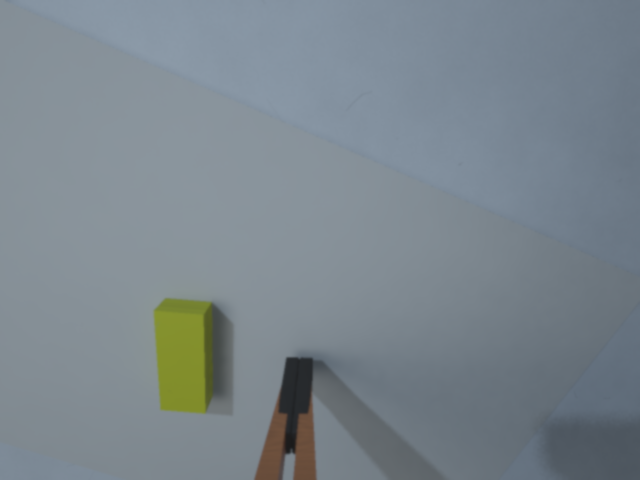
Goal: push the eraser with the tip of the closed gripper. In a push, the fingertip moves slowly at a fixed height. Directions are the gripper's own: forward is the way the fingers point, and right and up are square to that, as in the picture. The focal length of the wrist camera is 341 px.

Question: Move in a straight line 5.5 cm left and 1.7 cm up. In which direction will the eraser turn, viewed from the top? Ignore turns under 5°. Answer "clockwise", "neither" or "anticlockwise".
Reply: anticlockwise

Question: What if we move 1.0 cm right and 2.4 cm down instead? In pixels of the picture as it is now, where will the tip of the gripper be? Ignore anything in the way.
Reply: (319, 407)
